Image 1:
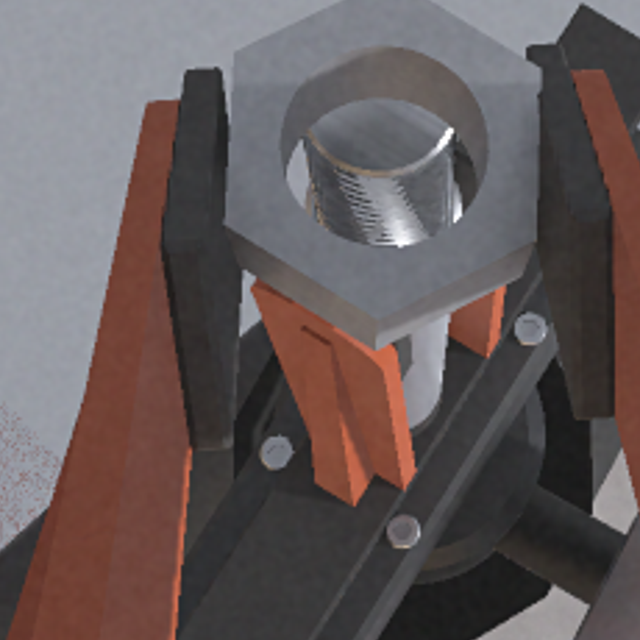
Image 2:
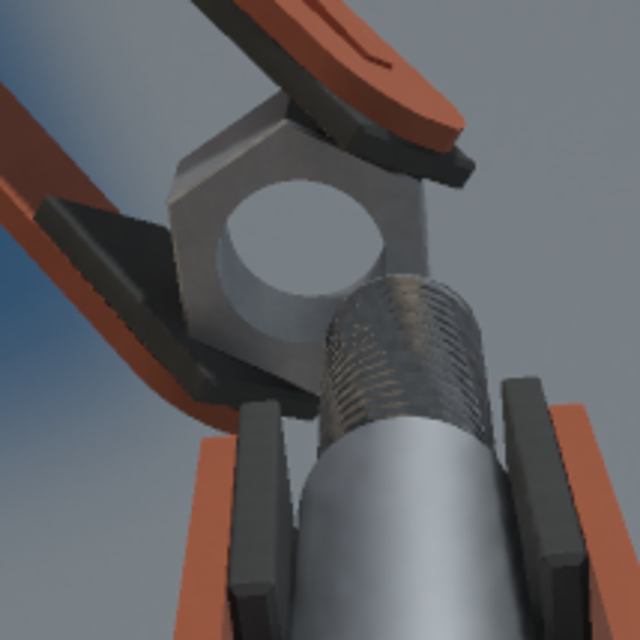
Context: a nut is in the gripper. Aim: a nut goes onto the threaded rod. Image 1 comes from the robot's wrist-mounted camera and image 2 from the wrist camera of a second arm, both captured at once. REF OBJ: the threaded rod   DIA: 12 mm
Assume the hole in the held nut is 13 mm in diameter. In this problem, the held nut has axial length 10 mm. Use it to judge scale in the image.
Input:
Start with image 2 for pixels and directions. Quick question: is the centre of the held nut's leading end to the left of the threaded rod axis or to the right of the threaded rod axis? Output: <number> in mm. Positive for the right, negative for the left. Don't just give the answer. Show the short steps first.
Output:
Leading end at (301, 263), threaded rod at (403, 346)
Gap along the axis ≈ 6.7 mm
Pushed straight on, it lands at (298, 292)
Its miss has a component of 105.9 px to the left
Scale that way ≈ 13.51 px/mm
Offset = 105.9 / 13.51 = 7.8 mm
=> -7.8

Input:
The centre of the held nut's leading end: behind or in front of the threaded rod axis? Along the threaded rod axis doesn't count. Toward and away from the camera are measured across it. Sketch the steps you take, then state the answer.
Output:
Image 2: leading end at (301, 263), threaded rod at (403, 346)
Image 1: leading end at (381, 190), threaded rod at (379, 97)
Let g be the gap along the axis, d the offset away from image 2's camera, and s the offset to the right in image 2
s ≈ -7.8 mm
In image 2 it looks 6.5 mm out along the axis: 0.35 g - 0.93 d - 0.07 s = 6.5
In image 1 it looks -6.2 mm out along the axis: 0.32 g + 0.43 d + 0.85 s = -6.2
Solving: g = 6.6 mm, d = -3.9 mm
=> in front
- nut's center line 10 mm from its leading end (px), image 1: (384, 146)
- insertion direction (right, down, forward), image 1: [-0.05, 0.17, 0.98]
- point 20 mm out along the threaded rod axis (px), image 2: (400, 261)
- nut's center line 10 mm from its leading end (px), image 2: (307, 220)
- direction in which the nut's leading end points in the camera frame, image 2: [0.02, 0.53, -0.85]
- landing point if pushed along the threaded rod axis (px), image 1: (382, 216)
